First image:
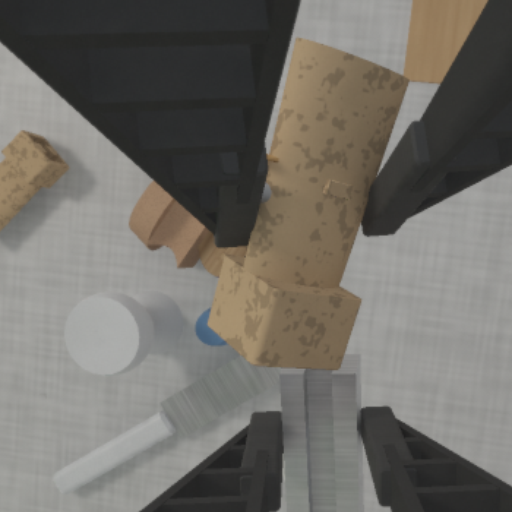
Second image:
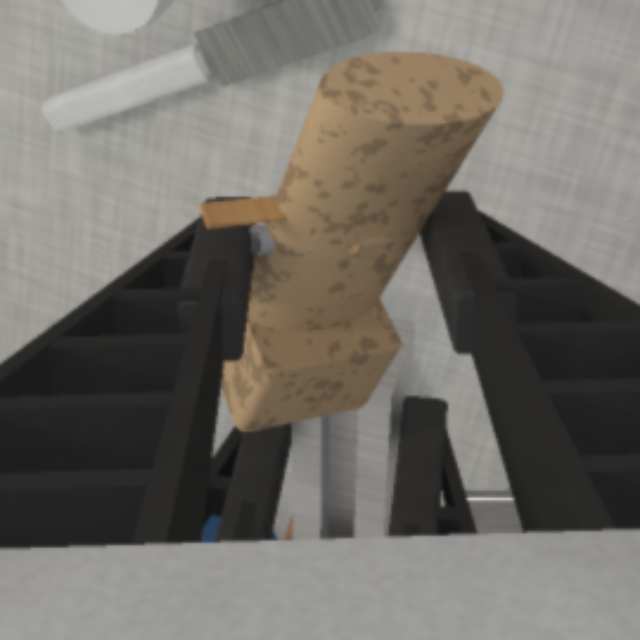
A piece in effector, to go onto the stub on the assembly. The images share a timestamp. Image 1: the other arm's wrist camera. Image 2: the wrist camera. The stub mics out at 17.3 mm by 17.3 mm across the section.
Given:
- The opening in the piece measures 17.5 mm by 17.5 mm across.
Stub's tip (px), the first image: (321, 363)
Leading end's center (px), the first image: (272, 347)
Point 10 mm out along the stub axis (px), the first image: (320, 322)
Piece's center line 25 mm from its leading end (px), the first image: (304, 237)
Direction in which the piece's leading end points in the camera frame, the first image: [-0.28, 0.91, 0.29]
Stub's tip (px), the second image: (354, 346)
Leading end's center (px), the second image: (279, 357)
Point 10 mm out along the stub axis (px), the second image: (355, 303)
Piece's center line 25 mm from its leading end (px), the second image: (328, 260)
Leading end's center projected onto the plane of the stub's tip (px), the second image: (280, 388)
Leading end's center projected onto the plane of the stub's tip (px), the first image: (274, 378)

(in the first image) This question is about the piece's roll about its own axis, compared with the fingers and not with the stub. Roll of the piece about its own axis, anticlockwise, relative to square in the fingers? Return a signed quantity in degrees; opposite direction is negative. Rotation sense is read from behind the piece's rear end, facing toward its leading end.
22

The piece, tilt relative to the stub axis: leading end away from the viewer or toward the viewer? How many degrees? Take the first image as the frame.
Away, 4°

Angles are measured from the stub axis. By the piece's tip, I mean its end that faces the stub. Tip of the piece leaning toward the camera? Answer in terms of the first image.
No

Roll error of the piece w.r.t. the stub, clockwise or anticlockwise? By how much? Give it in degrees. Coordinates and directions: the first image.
Anticlockwise, 41°

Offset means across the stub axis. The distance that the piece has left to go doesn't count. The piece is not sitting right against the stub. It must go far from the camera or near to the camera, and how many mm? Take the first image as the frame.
Far from the camera, by 10.8 mm.

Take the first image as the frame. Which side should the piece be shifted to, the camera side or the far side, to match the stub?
The far side, 10.8 mm.

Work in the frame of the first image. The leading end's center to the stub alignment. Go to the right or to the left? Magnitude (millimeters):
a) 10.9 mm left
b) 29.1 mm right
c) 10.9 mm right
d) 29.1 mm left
c

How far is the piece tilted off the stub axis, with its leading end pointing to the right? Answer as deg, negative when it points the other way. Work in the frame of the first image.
-18

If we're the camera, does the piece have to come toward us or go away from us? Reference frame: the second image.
away from us

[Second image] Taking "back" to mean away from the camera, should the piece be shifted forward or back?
back
